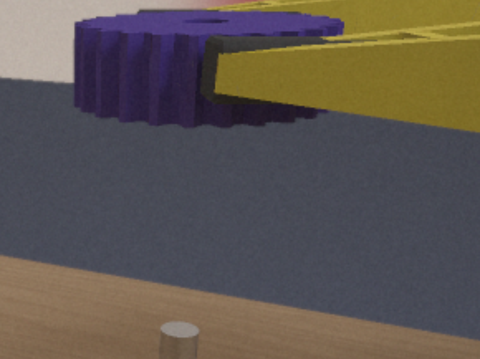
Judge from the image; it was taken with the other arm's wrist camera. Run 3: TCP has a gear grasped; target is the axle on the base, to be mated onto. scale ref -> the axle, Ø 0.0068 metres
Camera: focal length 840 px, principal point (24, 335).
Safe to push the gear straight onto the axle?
Yes. It's lined up and straight, so guide it straight on.
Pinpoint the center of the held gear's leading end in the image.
(200, 102)
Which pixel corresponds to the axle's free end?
(179, 329)
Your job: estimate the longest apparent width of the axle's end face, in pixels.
39 px
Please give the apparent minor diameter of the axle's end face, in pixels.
16 px
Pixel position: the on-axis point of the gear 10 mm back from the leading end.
(204, 36)
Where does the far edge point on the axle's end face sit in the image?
(180, 321)
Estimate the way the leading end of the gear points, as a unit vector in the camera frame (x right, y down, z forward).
[0.02, 0.90, 0.43]
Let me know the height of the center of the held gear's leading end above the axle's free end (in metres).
0.0399 m
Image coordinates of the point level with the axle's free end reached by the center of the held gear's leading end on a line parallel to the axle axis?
(179, 329)
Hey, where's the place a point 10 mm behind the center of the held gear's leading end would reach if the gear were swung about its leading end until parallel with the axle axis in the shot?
(205, 36)
